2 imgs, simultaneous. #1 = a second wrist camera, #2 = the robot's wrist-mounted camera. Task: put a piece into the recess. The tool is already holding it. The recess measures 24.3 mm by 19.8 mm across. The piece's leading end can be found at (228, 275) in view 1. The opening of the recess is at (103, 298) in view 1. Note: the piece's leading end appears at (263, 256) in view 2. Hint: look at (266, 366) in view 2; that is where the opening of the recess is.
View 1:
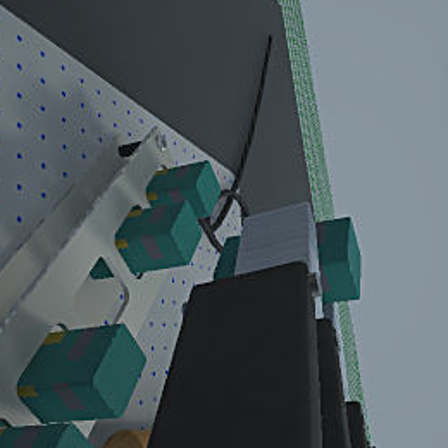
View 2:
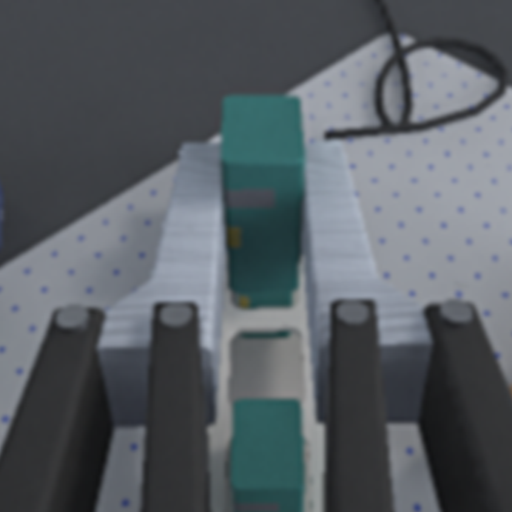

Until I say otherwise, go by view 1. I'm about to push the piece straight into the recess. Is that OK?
Yes. It's lined up and straight, so guide it straight in.
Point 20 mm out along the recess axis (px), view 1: (160, 290)
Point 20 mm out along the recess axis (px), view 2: (265, 321)
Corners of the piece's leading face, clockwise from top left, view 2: (229, 223), (296, 223), (300, 292), (227, 293)
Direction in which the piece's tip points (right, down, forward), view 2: [0.00, 0.74, 0.67]
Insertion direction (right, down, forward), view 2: [0.01, 0.73, 0.68]
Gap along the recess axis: 42.2 mm
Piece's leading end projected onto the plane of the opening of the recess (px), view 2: (264, 360)
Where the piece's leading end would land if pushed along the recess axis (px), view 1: (105, 294)

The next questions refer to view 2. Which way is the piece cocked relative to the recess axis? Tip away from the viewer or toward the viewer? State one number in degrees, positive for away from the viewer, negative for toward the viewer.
0

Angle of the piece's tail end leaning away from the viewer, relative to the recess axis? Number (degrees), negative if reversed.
0
